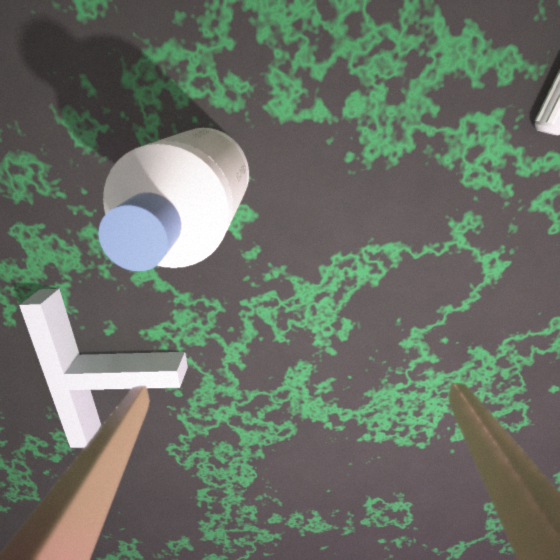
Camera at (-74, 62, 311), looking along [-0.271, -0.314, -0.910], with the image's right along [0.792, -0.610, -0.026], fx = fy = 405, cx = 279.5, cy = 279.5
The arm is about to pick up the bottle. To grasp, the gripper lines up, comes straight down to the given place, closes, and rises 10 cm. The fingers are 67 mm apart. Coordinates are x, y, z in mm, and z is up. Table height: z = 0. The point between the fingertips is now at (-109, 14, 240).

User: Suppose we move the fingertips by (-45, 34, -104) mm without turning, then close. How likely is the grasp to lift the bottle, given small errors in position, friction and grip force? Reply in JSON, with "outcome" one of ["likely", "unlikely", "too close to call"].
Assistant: {"outcome": "too close to call"}

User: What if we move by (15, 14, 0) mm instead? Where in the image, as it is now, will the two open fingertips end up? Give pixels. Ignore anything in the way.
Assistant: (151, 316) and (484, 311)

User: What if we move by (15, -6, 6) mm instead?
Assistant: (207, 398) and (540, 396)

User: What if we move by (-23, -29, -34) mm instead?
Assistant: (194, 412) and (393, 411)
